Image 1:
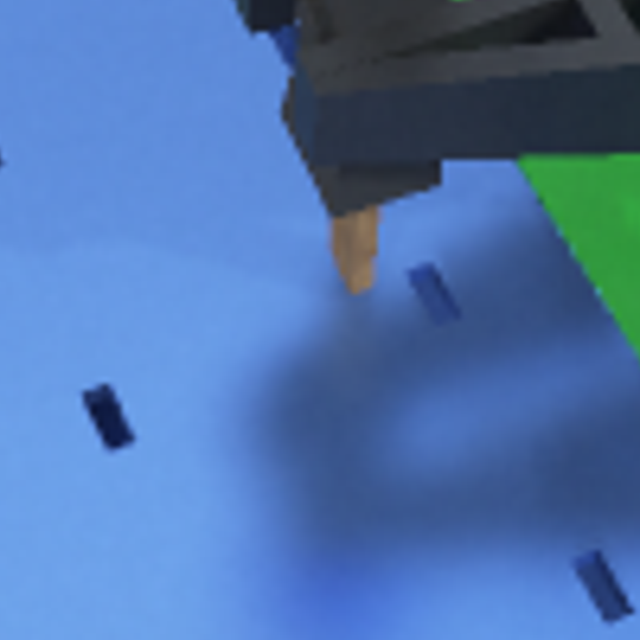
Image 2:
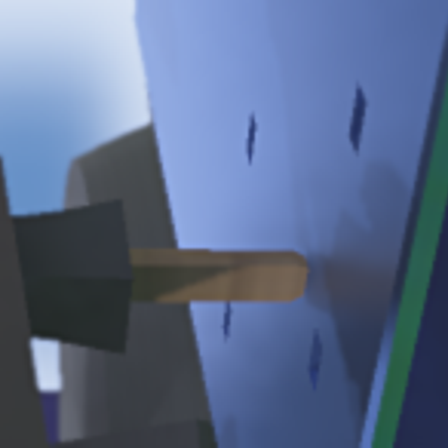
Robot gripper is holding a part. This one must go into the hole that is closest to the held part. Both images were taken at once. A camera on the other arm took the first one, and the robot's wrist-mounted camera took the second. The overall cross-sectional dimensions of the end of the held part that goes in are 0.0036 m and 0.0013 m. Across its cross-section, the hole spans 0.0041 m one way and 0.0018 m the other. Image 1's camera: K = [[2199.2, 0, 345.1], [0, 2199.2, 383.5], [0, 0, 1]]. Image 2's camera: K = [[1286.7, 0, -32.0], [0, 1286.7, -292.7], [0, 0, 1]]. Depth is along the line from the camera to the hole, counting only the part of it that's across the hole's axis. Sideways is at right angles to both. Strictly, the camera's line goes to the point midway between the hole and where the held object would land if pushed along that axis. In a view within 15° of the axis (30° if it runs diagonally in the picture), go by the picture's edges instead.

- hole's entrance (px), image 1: (433, 294)
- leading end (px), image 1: (349, 273)
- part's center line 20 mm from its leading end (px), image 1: (368, 52)
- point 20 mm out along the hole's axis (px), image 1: (466, 75)
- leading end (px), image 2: (304, 275)
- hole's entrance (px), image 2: (315, 359)
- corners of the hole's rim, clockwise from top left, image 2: (315, 325), (322, 348), (314, 393), (308, 369)
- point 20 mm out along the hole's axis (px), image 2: (8, 359)
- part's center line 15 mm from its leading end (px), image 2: (80, 275)
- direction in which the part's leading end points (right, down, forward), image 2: [1.00, 0.01, 0.01]
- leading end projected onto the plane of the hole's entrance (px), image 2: (306, 275)
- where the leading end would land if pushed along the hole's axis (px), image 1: (349, 275)

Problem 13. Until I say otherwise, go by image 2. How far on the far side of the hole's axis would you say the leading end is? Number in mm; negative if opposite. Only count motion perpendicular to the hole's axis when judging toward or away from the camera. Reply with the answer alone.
0.1

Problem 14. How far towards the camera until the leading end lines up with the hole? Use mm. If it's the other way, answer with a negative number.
0.1

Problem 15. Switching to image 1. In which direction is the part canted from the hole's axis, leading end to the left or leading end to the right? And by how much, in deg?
0.0°

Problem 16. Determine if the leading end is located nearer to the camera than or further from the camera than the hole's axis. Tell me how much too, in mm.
further, 0.6 mm

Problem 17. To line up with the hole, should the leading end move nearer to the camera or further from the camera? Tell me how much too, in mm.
nearer, 0.6 mm
